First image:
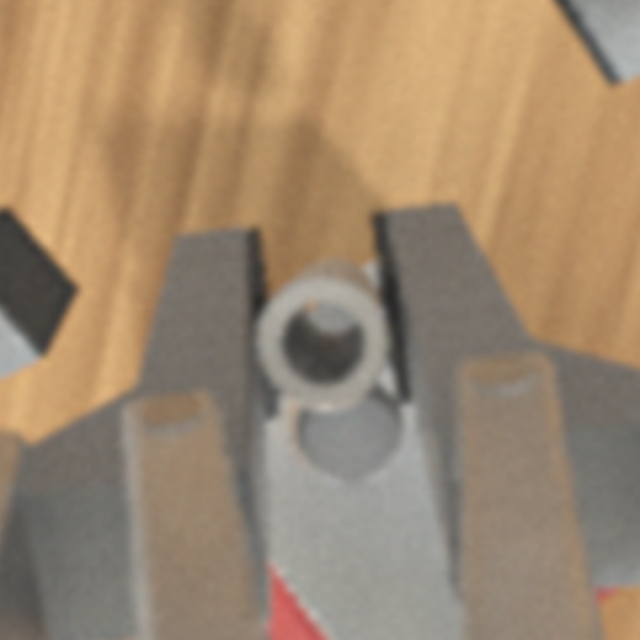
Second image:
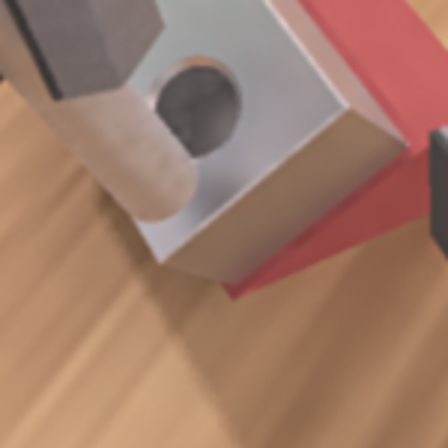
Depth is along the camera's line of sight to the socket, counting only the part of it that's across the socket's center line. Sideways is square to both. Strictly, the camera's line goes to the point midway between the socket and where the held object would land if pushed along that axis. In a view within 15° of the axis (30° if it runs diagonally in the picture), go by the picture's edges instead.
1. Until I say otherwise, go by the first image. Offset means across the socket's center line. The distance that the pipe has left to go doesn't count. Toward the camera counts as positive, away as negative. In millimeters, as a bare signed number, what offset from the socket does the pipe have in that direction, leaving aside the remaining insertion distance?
-12.1

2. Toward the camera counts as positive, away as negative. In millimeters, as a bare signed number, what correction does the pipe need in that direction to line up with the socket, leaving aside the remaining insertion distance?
12.1

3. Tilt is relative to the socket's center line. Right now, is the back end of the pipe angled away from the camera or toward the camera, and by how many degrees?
Toward the camera, 20.8 degrees

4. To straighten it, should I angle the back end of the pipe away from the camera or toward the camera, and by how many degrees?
Away from the camera, 20.8 degrees
